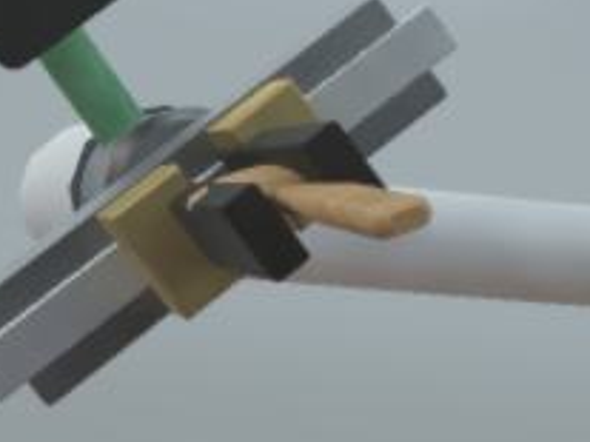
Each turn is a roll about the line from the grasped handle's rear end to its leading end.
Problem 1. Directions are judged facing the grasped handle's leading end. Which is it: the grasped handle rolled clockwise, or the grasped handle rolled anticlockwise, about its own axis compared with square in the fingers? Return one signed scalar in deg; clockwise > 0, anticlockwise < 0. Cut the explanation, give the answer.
20
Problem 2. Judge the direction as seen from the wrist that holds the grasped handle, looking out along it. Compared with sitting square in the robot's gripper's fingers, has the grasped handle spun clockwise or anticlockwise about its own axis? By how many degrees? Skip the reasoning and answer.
anticlockwise, 20°
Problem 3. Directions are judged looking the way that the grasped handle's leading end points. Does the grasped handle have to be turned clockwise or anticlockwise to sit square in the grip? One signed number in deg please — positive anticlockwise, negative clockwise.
-20
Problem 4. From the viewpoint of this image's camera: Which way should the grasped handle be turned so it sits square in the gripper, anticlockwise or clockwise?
anticlockwise
